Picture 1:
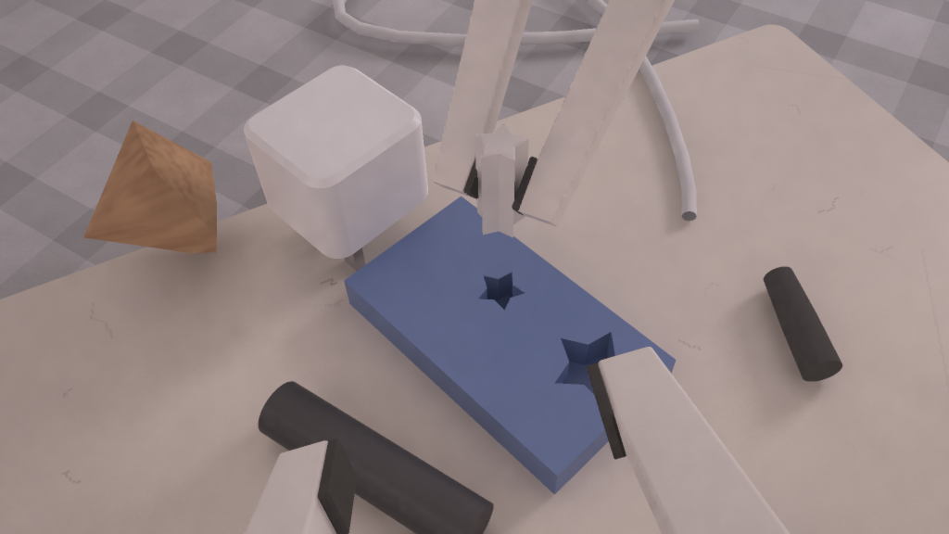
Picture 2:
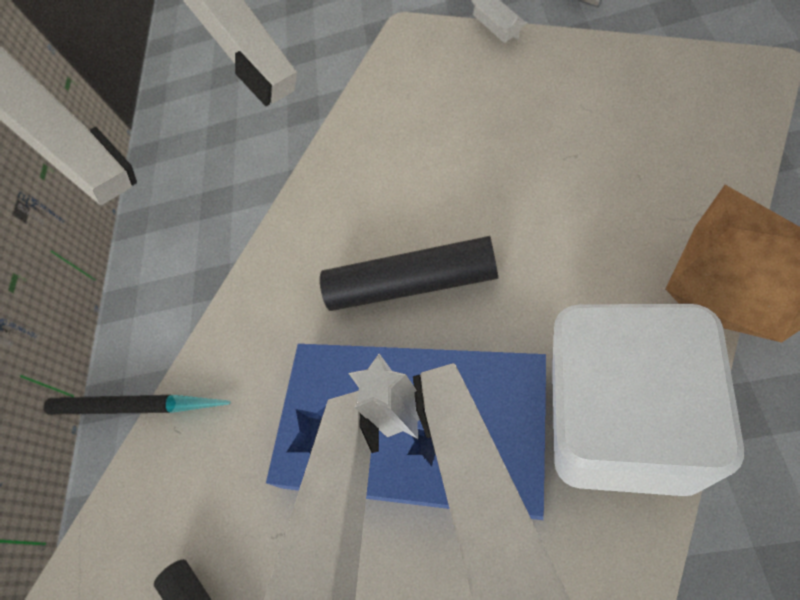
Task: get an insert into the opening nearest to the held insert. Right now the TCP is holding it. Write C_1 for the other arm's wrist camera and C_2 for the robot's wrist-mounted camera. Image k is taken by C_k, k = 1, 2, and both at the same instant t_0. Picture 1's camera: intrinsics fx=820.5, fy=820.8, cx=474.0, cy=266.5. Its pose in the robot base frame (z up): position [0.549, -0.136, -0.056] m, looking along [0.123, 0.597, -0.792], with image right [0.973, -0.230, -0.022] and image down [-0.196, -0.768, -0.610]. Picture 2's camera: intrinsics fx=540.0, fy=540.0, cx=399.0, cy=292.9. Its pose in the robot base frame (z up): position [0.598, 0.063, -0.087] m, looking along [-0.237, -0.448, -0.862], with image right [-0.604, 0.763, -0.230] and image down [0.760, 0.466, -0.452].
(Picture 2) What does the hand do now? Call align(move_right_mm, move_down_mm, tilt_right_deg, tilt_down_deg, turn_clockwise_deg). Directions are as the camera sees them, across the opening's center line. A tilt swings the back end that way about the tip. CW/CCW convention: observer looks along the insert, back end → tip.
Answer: align(0.0, 0.1, 0, 0, 20)
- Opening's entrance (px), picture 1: (500, 289)
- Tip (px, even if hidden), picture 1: (500, 221)
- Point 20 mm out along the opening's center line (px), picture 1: (500, 249)
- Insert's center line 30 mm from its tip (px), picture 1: (500, 145)
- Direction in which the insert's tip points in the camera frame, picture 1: [0.02, 0.61, 0.79]
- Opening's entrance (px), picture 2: (426, 442)
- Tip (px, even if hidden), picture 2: (405, 417)
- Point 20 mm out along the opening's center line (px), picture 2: (414, 428)
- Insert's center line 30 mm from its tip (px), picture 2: (376, 384)
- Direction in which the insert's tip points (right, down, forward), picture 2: [0.23, 0.45, 0.86]
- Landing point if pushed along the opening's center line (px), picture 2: (426, 442)
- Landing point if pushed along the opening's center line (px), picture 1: (500, 289)
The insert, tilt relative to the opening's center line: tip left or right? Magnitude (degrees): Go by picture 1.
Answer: 0°
